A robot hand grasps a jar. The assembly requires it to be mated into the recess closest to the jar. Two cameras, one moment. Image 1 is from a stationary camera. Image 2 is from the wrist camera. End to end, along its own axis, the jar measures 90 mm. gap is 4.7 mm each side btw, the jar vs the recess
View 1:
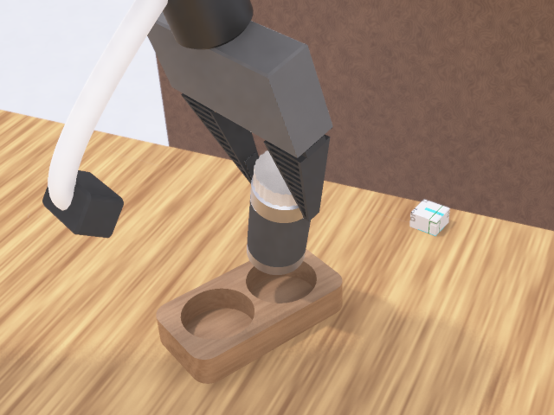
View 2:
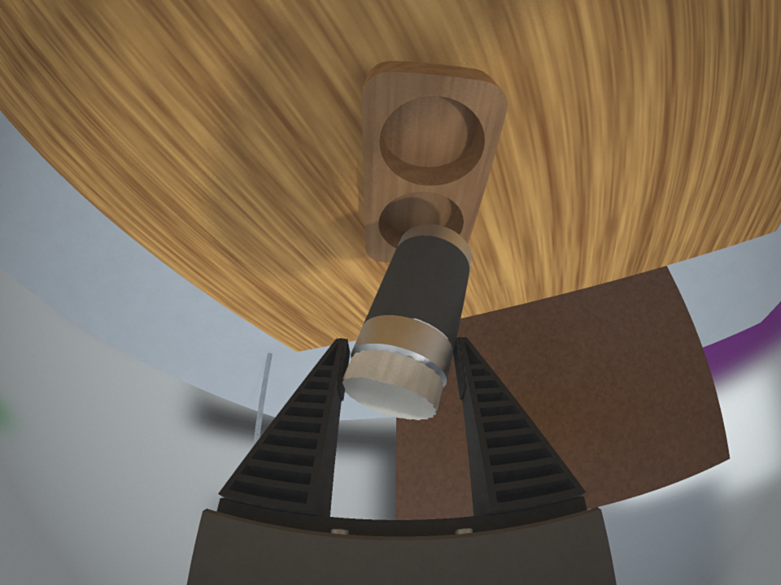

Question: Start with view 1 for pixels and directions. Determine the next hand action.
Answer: Swing the jar's rear end 6 degrees left and 16 degrees away from the camera, pivoting on its leading end. Move the jar 7 mm towards the camera. Then push it straight in.
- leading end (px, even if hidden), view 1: (275, 252)
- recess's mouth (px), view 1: (281, 279)
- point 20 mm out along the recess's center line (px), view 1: (280, 258)
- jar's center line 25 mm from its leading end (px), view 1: (278, 231)
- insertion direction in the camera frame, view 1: [0.05, 0.81, 0.58]
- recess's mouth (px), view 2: (421, 225)
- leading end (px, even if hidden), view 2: (435, 252)
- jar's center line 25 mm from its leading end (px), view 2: (425, 283)
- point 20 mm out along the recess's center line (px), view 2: (423, 249)
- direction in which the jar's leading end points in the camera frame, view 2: [0.29, -0.75, 0.60]
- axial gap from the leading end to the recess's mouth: 20 mm
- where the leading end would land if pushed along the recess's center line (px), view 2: (432, 227)
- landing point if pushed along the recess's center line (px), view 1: (277, 273)
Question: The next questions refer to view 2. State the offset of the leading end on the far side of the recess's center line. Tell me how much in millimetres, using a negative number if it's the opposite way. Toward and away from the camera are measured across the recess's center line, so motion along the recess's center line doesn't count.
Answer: 3
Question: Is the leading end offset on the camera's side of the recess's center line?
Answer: no
